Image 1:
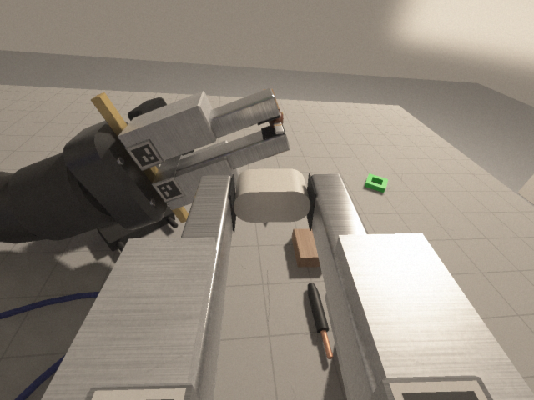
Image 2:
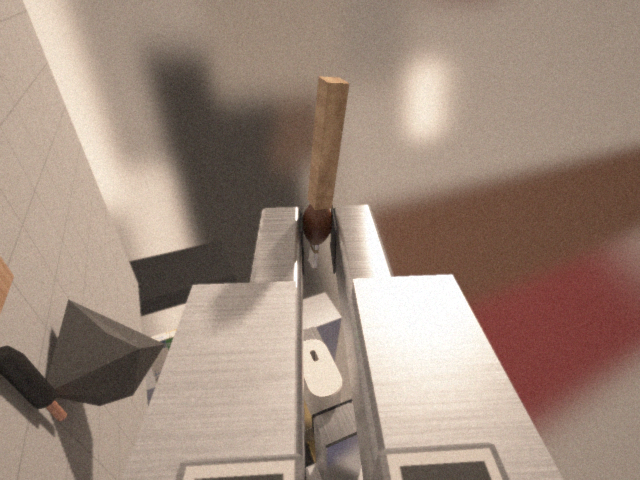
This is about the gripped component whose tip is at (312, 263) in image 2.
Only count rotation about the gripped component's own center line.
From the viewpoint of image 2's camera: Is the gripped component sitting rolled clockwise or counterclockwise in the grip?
counterclockwise
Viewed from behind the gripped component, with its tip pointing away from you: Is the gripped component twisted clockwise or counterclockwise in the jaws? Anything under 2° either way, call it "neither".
counterclockwise
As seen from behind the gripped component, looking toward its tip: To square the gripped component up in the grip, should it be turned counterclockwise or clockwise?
clockwise
